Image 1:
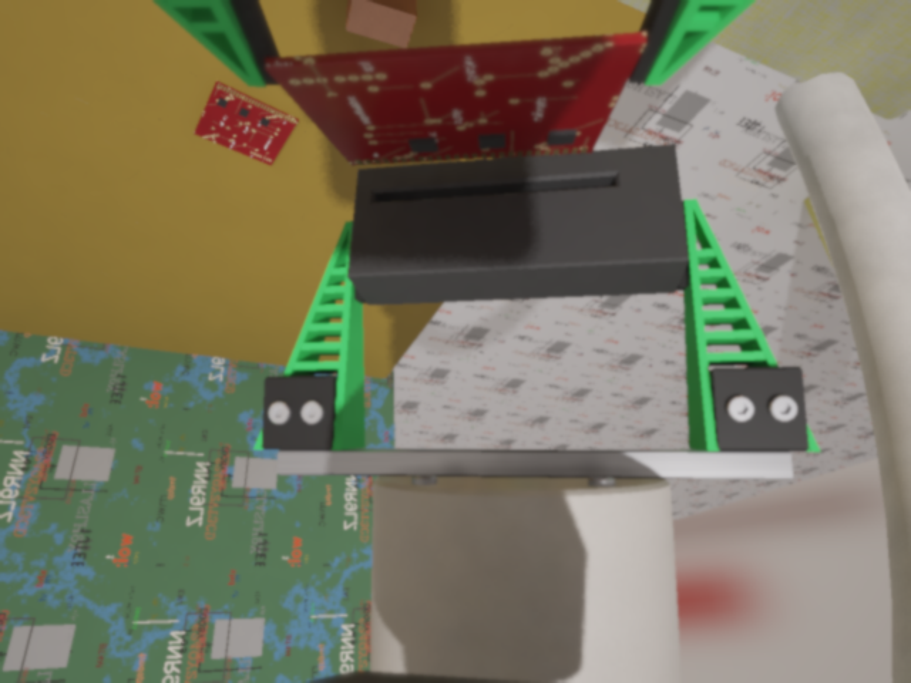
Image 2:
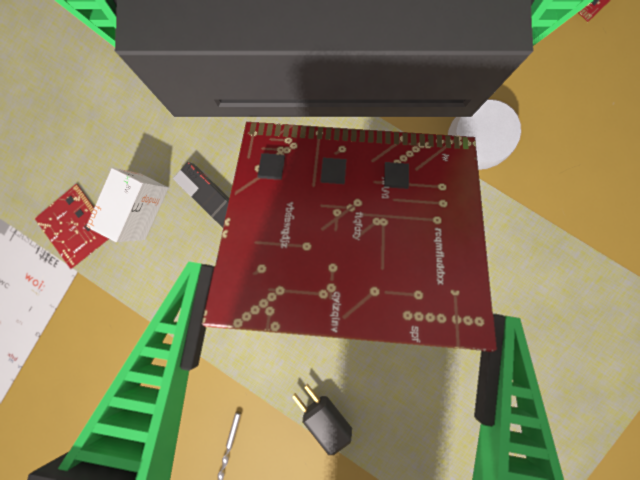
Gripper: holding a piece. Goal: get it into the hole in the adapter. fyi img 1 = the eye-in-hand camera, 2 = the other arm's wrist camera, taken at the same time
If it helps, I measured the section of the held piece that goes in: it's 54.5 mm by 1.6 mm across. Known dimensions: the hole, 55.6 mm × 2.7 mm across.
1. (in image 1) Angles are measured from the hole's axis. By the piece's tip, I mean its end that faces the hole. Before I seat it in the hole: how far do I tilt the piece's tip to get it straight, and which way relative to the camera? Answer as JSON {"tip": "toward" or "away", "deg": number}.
{"tip": "toward", "deg": 21}
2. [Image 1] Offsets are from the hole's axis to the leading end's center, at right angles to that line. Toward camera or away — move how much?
6.7 mm toward the camera.
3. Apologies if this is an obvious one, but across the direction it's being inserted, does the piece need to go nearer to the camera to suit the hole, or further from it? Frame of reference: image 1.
nearer
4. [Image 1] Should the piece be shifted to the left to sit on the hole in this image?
No
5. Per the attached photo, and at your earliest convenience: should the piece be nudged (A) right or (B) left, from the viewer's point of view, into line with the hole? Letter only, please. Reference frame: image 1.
A
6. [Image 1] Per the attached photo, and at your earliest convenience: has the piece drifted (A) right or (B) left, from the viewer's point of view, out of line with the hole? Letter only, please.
B
